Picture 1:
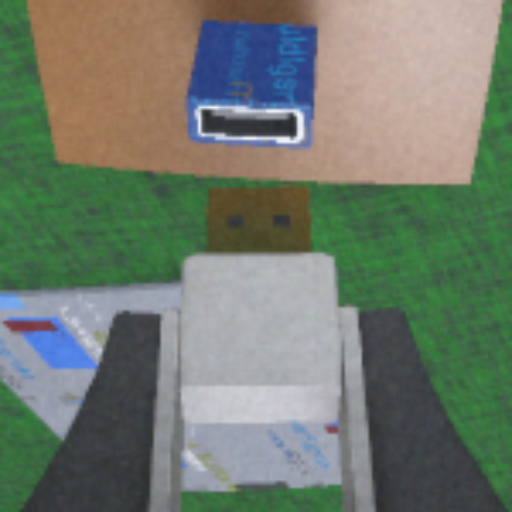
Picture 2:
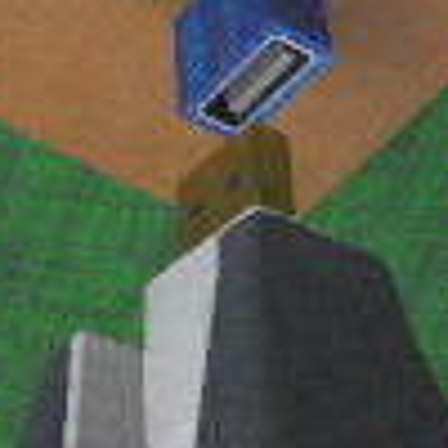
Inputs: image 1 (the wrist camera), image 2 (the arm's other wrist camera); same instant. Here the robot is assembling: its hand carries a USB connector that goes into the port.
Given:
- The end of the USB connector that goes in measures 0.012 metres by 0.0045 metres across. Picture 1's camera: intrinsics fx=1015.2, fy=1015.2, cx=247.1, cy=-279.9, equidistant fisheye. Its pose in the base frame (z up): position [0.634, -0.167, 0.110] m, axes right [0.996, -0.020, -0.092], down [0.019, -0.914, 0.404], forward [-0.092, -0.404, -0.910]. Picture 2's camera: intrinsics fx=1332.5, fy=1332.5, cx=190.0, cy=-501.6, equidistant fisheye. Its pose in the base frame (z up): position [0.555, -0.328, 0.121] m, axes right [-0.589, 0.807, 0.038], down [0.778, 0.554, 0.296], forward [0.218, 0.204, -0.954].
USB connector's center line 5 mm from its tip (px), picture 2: (233, 199)
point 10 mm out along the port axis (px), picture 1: (241, 182)
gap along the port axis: 10.5 mm
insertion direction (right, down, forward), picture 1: [0.09, -0.40, 0.91]
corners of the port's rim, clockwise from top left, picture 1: (200, 107), (298, 113), (298, 139), (201, 133)
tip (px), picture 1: (258, 197)
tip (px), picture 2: (232, 159)
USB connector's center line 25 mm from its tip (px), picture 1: (260, 369)
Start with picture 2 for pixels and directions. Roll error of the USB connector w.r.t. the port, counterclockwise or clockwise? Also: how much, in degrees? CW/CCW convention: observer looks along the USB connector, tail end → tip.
0 deg
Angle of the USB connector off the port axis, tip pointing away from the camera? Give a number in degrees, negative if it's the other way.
-5
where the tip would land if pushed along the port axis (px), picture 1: (265, 136)
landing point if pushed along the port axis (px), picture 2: (225, 87)
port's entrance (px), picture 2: (255, 84)
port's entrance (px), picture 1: (249, 123)
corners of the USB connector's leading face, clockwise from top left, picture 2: (175, 181), (252, 118), (290, 135), (213, 197)
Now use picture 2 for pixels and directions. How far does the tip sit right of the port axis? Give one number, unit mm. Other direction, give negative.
-3.0
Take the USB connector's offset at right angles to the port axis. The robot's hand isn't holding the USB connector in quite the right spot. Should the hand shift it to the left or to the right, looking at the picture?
It should shift it to the right.
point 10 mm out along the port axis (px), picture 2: (263, 152)
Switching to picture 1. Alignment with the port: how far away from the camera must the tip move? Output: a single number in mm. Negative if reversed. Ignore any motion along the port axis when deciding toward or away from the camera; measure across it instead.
-2.1
